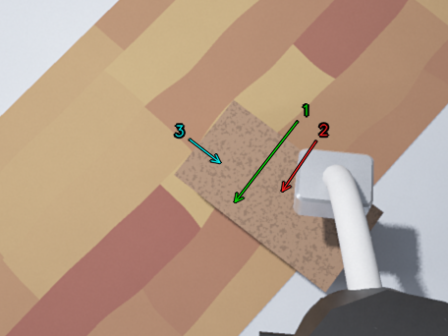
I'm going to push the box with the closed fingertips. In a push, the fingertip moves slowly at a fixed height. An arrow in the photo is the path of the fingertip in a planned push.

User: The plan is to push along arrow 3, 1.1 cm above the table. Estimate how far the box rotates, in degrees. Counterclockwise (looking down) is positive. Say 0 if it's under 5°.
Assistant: 0
